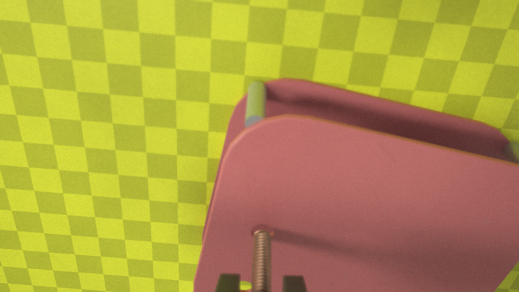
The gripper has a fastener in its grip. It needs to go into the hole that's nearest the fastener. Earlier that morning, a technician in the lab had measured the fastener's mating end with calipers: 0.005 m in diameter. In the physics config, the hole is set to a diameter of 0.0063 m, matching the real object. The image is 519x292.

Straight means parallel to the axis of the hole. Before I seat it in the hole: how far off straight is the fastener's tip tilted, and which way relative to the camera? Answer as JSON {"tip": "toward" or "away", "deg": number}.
{"tip": "toward", "deg": 2}
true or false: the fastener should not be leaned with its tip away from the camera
false
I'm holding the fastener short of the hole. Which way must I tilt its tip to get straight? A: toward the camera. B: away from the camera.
B
